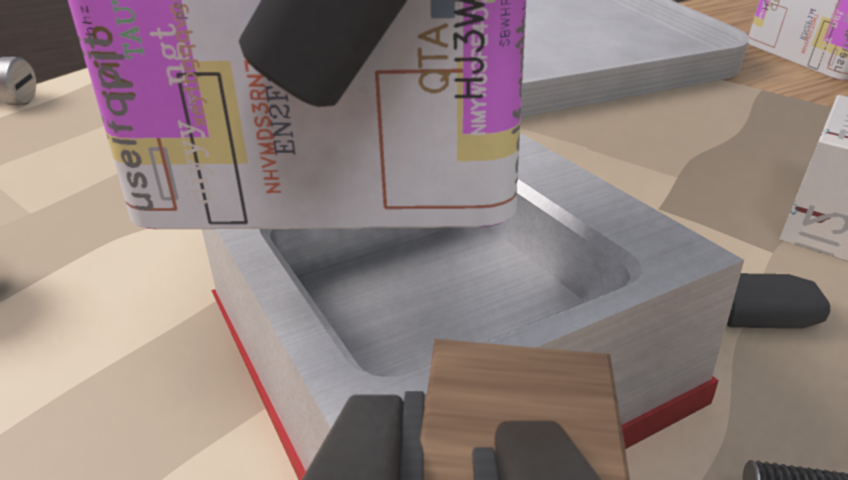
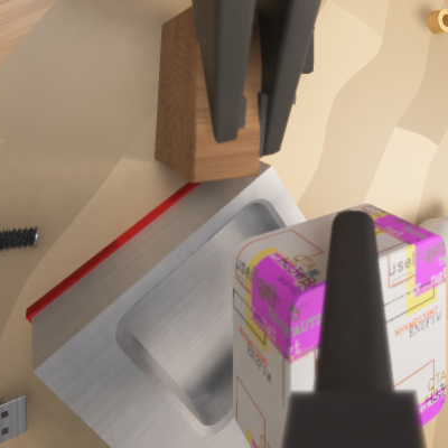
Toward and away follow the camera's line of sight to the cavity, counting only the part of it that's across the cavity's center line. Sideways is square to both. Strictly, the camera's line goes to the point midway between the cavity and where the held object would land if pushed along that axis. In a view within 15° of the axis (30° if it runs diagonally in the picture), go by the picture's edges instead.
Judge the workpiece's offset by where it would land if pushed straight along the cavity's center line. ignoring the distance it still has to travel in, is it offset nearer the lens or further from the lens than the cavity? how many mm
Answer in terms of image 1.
nearer the lens, 7.7 mm

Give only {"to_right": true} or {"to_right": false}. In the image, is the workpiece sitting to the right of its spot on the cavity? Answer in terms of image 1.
{"to_right": false}

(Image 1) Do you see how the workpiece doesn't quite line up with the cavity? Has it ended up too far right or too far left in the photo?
It's ended up too far left.

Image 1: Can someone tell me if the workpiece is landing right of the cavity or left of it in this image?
It's landing left of it.

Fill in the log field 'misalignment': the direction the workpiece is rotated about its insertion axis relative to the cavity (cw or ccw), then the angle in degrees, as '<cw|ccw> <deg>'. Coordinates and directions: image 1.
cw 31

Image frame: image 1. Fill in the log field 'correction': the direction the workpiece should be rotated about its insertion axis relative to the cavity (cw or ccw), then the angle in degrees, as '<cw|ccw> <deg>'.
ccw 31

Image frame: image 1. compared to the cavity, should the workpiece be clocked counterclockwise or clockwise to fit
counterclockwise
